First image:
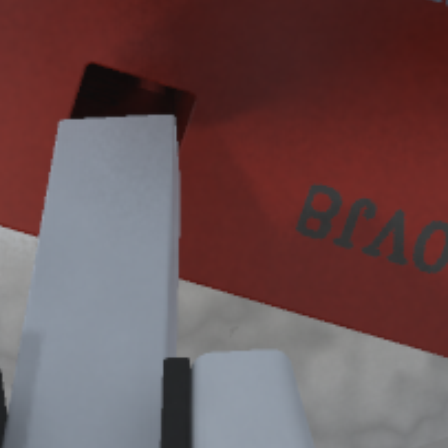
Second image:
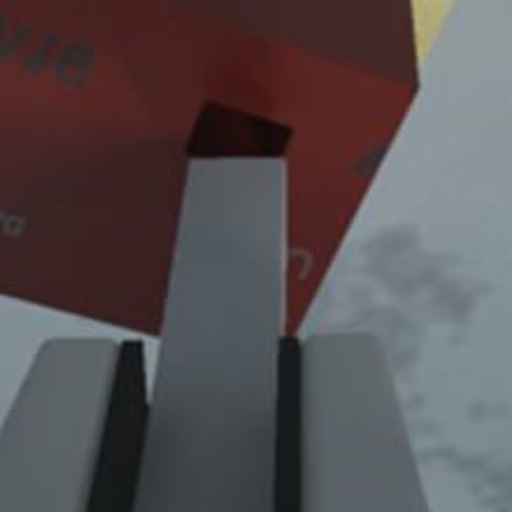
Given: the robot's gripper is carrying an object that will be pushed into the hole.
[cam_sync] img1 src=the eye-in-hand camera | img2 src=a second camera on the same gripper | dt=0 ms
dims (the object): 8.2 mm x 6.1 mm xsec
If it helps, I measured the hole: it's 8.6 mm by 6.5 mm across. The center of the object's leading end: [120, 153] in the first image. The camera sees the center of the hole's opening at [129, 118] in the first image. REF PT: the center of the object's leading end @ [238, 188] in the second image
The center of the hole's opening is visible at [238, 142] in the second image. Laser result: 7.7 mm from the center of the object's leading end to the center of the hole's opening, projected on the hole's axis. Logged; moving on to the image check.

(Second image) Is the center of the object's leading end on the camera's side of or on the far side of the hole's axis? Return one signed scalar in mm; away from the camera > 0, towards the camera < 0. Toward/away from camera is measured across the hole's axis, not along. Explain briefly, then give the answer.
The second image: leading end at [238, 188], hole at [238, 142]
The first image: leading end at [120, 153], hole at [129, 118]
Let g be the gap along the axis, d the offset away from the second image's camera, and s the offset to the right in the second image
s ≈ 0.4 mm
In the second image it looks 4.0 mm out along the axis: 0.57 g + 0.82 d = 4.0
In the first image it looks 2.6 mm out along the axis: 0.26 g - 0.96 d + 0.06 s = 2.6
Solving: g = 7.8 mm, d = -0.6 mm
Answer: -0.6

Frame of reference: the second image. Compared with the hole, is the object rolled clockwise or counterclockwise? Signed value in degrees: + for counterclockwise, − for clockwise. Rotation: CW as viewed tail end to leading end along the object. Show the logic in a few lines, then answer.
Across its leading end, its midline runs from [191, 189] to [286, 188]
Matched to the hole, that would run from [193, 173] to [283, 203]
So it's rolled about 21° counterclockwise
Answer: +21

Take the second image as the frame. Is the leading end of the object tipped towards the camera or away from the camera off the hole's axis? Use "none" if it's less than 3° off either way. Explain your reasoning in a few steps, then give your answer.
Leading end at [238, 188]
30 mm back along its center line: [220, 388]
If it were straight, that would be at [215, 445]
The difference has a component of 52.6 px towards the camera
At about 10.28 px/mm, that's 52.6 / 10.28 = 5.1 mm
Its tail end leans asin(5.1 / 30) = 10° that way, so its leading end points away from the camera
Answer: Away
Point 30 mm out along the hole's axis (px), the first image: [114, 250]
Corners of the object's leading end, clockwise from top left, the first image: [58, 117], [175, 111], [180, 188], [66, 195]
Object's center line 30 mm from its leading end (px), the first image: [97, 390]
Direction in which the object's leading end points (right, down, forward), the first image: [-0.04, -0.45, 0.89]
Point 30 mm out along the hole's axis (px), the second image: [216, 372]
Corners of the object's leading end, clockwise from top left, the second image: [189, 157], [285, 156], [286, 219], [193, 220]
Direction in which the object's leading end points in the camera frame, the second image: [-0.04, -0.45, 0.89]
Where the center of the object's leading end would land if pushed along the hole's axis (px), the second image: [243, 138]
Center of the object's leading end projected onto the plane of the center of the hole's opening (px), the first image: [123, 125]
